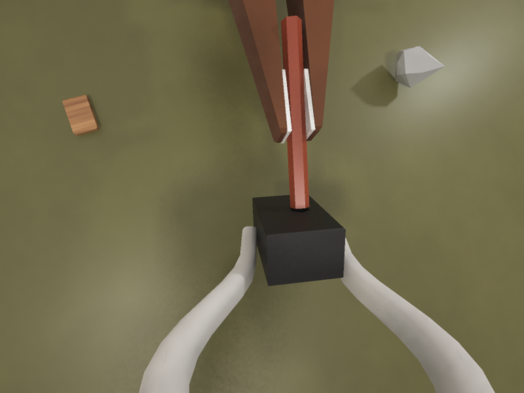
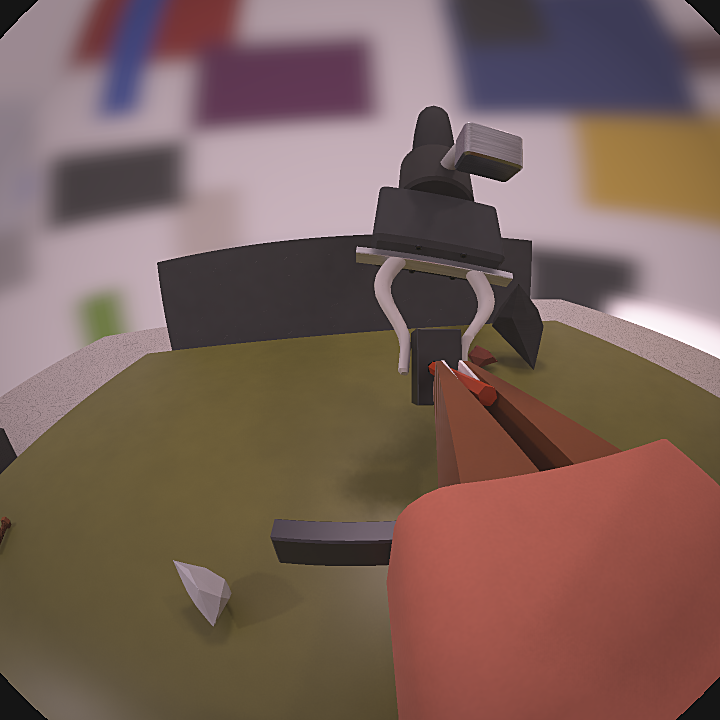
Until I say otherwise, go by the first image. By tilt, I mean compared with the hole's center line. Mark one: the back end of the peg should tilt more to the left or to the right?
right

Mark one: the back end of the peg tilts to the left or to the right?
left

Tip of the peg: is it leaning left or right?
Right.

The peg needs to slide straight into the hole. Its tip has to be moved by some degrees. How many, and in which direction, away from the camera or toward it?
9 degrees, away from the camera.
